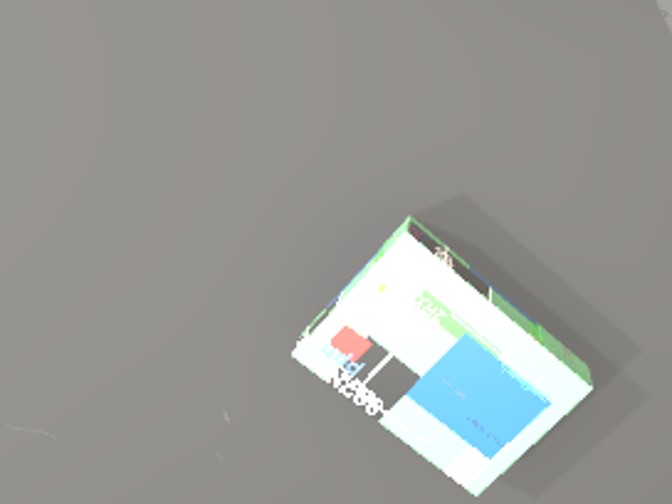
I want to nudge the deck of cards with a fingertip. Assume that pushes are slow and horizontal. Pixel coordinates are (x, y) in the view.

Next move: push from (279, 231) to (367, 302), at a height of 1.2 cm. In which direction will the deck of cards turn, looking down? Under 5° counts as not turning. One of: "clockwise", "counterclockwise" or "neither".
neither
